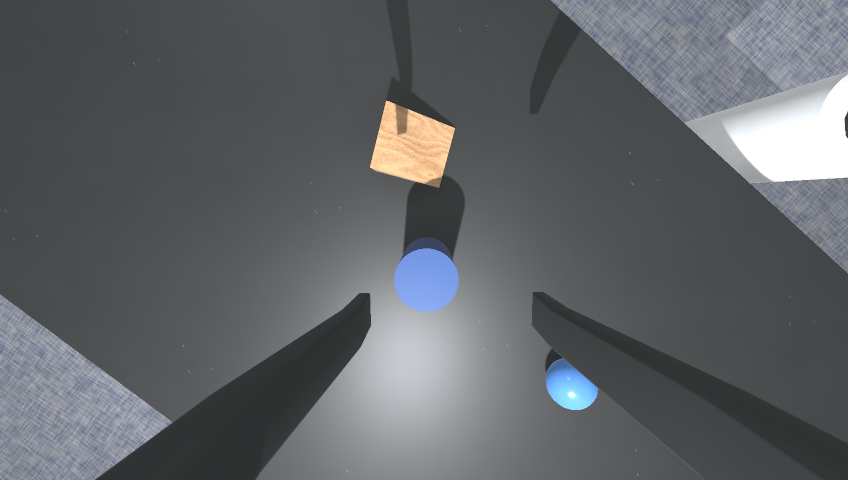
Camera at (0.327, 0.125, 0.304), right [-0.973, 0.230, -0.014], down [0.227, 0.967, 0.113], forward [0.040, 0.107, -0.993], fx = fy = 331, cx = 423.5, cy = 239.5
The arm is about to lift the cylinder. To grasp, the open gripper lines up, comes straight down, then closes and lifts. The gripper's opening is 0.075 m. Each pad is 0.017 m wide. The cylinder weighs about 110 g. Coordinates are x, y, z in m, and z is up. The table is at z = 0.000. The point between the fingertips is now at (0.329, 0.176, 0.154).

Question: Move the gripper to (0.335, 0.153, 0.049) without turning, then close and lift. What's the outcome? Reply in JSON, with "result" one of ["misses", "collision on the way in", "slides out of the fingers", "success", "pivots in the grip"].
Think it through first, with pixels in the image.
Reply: Open fingertips: (379, 240) and (476, 239)
Their height above the table: 0.049 m
Way in: clear.
The fingers overlap it by 0.025 m from their tips.
They meet a corner or a slope.
That's too steep for friction to hold.
Answer: {"result": "slides out of the fingers"}
